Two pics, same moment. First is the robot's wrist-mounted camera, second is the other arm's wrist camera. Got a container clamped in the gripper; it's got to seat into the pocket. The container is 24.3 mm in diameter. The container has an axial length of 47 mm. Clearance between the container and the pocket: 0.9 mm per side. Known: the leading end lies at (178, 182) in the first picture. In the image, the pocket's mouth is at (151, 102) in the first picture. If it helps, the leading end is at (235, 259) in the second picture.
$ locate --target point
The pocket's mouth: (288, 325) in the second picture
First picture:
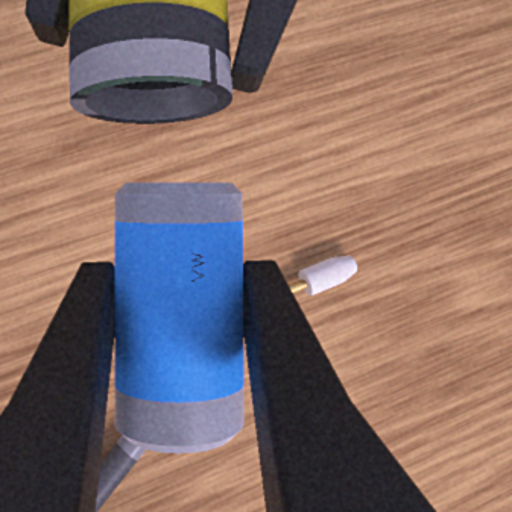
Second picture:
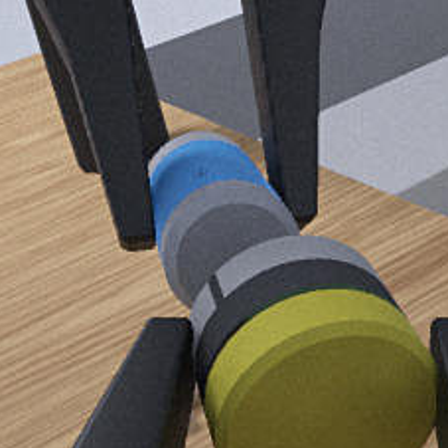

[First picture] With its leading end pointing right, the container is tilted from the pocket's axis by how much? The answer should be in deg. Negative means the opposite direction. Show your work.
Leading end at (178, 182)
30 mm back along its center line: (179, 340)
If it were straight, that would be at (184, 344)
The difference has a component of 5.2 px left
At about 5.4 px/mm, that's 5.2 / 5.4 = 1.0 mm
Its rear end leans asin(1.0 / 30) = 2° that way, so its leading end points right
Answer: 2
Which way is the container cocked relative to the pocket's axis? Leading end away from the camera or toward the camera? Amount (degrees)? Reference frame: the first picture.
toward, 10°
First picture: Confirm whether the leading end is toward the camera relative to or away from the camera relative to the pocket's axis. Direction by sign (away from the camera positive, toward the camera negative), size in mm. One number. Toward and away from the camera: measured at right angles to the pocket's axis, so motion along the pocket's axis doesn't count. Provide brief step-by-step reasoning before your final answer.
The first picture: leading end at (178, 182), pocket at (151, 102)
The second picture: leading end at (235, 259), pocket at (288, 325)
Let g be the gap along the axis, d the offset away from the first picture's camera, and s the offset to the right in the first picture
s ≈ 4.7 mm
In the first picture it looks 15.3 mm out along the axis: 0.96 g + 0.29 d - 0.01 s = 15.3
In the second picture it looks 13.7 mm out along the axis: 0.62 g - 0.74 d + 0.26 s = 13.7
Solving: g = 16.8 mm, d = -2.8 mm
Answer: -2.8
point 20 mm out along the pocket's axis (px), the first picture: (154, 201)
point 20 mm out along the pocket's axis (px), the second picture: (258, 260)
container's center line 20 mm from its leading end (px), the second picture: (218, 222)
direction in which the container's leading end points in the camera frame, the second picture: [0.25, 0.26, -0.93]
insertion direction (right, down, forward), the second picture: [0.28, 0.42, -0.86]
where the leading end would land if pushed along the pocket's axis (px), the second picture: (259, 315)
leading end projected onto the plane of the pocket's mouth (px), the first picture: (175, 97)
